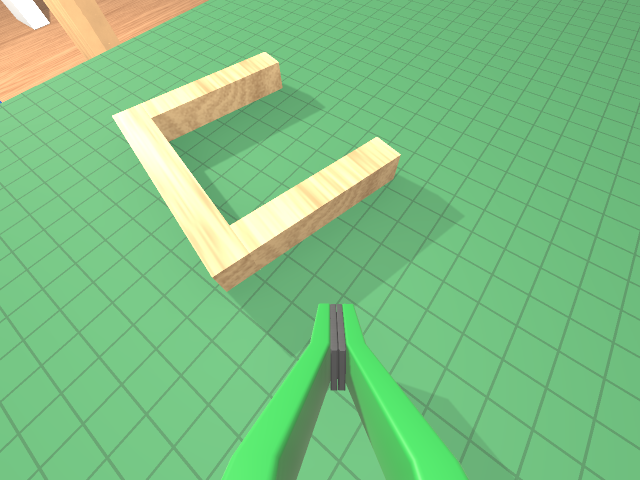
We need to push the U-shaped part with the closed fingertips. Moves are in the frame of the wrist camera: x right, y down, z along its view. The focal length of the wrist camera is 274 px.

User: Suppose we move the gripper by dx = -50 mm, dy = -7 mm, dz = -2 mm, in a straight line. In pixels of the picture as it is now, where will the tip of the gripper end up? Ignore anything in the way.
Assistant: (222, 305)

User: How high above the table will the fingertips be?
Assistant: 24 mm

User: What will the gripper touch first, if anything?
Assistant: Nothing
